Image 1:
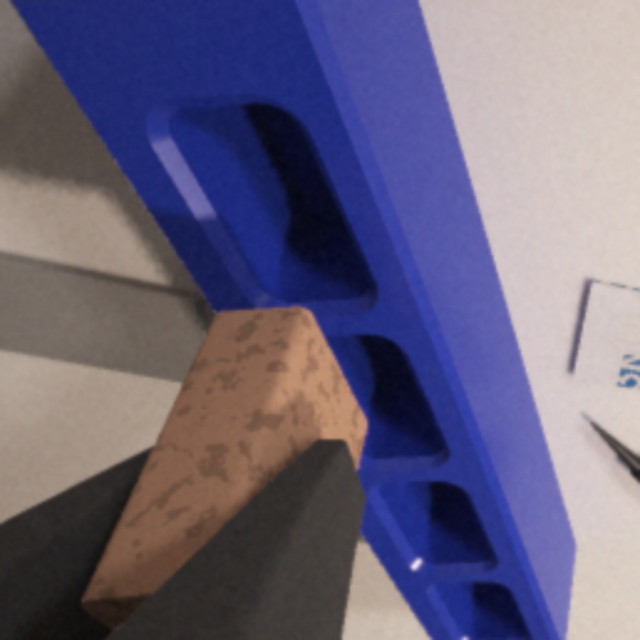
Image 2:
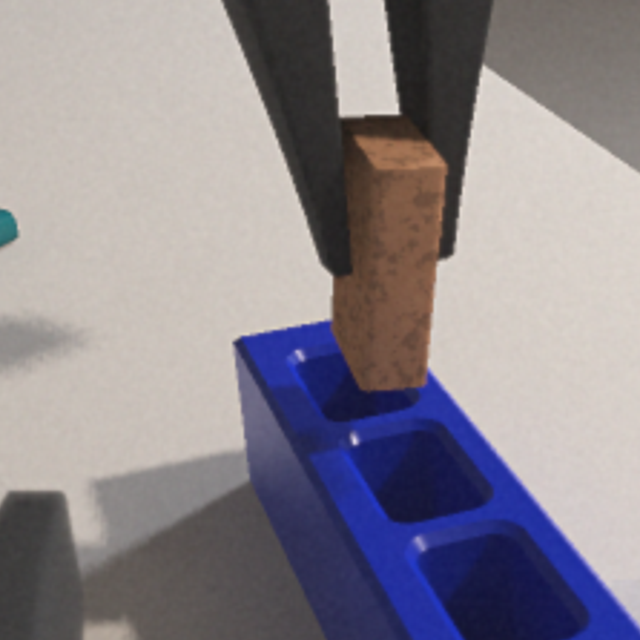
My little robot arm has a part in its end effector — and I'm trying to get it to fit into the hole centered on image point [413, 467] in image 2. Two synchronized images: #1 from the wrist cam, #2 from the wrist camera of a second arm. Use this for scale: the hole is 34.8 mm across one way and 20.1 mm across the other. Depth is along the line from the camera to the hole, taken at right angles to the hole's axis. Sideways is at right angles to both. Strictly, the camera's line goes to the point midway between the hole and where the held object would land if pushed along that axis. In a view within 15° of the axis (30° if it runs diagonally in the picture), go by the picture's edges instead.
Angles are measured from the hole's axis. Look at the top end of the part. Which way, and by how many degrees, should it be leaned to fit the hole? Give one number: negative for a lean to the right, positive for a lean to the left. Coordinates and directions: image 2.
+7°
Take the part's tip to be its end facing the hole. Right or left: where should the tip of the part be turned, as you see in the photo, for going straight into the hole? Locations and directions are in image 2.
right
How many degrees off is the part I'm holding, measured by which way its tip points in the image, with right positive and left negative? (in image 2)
-7°
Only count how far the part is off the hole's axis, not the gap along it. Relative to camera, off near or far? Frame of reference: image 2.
Far
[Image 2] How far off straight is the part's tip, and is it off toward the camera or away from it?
2°, away from the camera
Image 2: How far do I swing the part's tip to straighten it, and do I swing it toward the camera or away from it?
2°, toward the camera
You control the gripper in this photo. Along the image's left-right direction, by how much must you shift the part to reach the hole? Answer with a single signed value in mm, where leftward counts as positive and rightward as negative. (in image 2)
-6.4 mm
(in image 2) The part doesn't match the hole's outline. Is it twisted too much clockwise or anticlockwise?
clockwise
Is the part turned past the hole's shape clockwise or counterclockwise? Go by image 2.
clockwise
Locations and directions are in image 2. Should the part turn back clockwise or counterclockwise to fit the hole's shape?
counterclockwise
